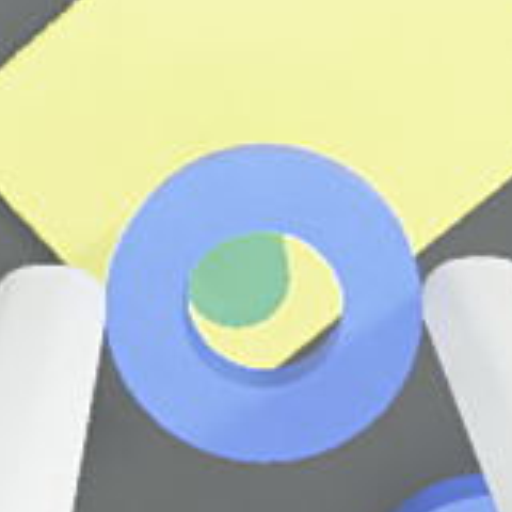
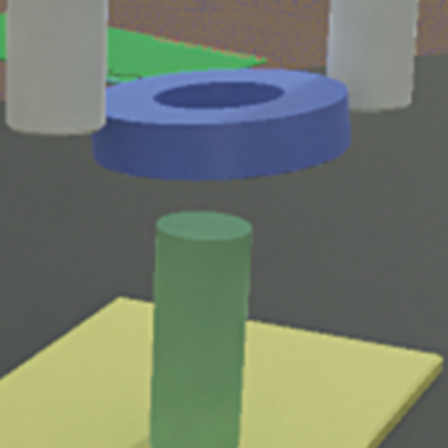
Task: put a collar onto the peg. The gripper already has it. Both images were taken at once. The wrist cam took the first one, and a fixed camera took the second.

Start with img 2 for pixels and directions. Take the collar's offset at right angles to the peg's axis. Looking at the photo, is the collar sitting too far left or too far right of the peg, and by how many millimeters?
Too far right, 2 mm

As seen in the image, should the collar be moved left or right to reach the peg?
Left

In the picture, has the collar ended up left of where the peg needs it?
No

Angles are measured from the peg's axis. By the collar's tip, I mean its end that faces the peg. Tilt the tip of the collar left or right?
Left

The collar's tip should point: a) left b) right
a

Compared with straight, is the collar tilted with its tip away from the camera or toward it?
It's tilted with its tip toward the camera.

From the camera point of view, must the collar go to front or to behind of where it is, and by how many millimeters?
To front, 3 mm

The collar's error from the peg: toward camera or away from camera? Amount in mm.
Away from camera, 3 mm.
